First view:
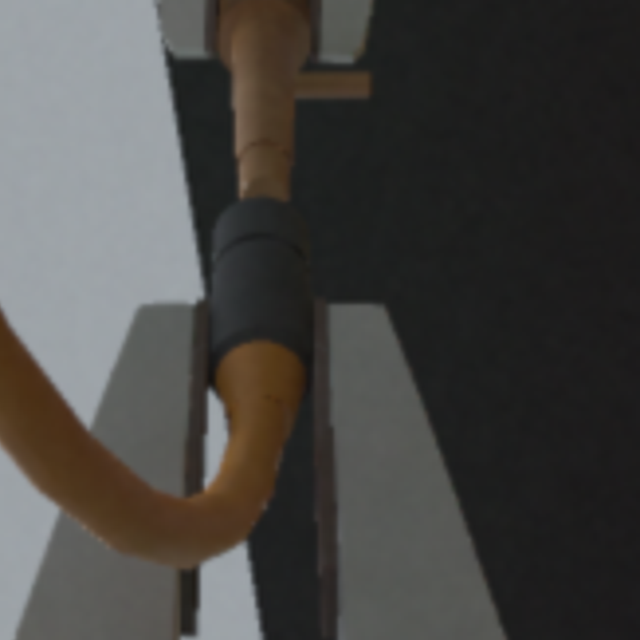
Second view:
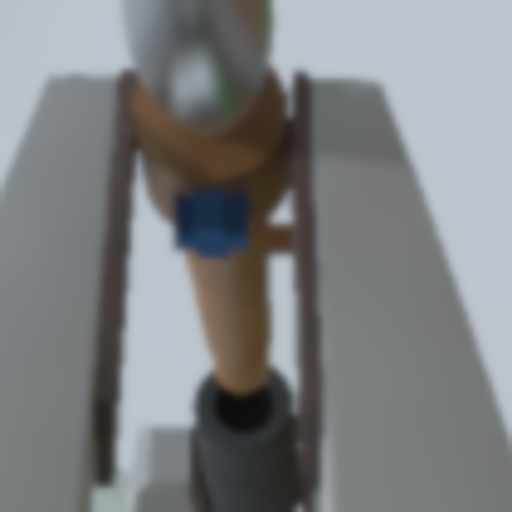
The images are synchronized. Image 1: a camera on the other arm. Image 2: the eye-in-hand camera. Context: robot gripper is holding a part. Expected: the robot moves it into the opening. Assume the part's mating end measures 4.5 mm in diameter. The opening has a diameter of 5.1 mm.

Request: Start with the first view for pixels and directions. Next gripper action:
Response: It's lined up and straight, so guide it straight in.
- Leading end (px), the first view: (264, 195)
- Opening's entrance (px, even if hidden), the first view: (261, 236)
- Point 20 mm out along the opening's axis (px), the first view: (261, 139)
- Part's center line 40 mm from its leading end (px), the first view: (264, 29)
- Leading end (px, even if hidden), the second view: (242, 367)
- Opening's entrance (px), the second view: (244, 404)
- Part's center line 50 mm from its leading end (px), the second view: (206, 79)
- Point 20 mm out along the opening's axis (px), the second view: (232, 312)
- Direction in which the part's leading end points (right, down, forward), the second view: [0.03, 0.47, 0.88]
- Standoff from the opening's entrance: 8.2 mm
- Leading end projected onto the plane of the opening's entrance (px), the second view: (247, 403)
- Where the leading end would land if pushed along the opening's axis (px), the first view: (264, 237)
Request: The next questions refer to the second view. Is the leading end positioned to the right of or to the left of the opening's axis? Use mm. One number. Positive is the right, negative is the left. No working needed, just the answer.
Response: 0.3
